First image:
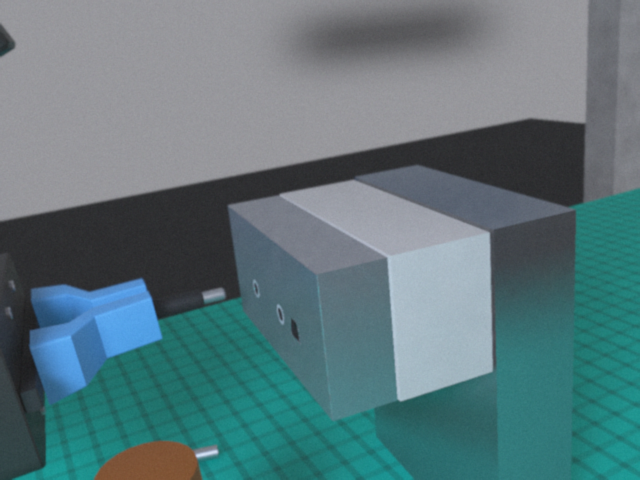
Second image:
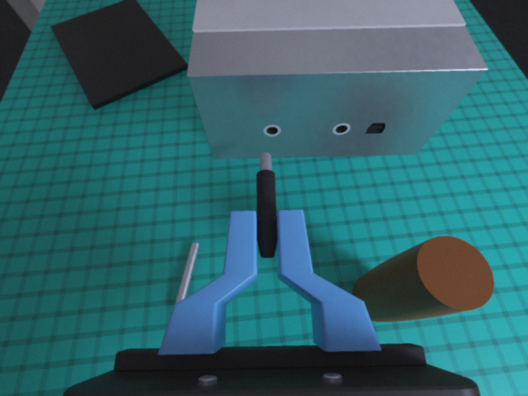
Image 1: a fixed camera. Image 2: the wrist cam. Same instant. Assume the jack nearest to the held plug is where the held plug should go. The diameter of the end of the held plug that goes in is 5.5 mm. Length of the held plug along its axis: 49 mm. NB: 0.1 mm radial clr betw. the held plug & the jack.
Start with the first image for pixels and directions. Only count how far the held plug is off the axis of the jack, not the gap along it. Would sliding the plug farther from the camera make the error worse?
Yes

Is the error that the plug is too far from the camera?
Yes

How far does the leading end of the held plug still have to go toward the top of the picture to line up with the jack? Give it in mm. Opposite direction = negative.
-1.4

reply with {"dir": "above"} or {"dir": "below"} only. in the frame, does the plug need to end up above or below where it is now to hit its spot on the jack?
{"dir": "below"}
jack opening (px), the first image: [256, 288]
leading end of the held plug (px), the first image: [224, 293]
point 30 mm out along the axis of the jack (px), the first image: [192, 303]
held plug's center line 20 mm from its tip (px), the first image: [181, 303]
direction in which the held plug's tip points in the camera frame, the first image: [0.92, -0.20, 0.34]
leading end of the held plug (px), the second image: [265, 154]
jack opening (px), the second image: [272, 130]
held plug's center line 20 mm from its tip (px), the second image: [266, 191]
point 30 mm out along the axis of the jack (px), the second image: [274, 183]
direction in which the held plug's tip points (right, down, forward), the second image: [-0.02, -0.90, 0.44]
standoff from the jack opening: 14.4 mm
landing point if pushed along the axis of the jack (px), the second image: [264, 130]
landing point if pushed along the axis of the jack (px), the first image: [253, 286]
